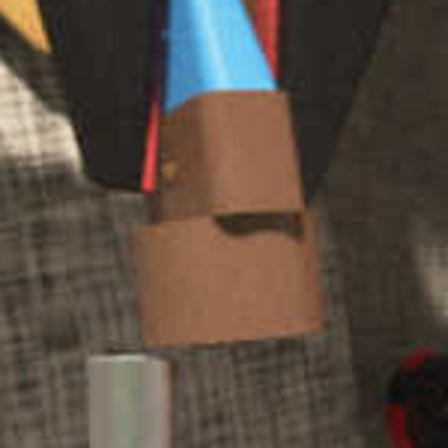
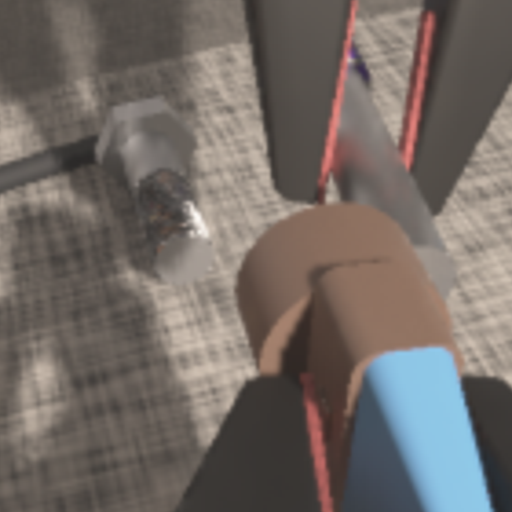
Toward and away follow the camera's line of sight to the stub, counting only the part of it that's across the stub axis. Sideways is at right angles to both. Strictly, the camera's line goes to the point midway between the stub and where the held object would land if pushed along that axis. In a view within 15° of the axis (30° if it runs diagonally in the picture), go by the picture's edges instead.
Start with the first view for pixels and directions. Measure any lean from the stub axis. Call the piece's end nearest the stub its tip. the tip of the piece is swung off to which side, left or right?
right
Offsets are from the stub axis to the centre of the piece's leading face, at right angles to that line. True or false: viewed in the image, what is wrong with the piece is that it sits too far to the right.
True
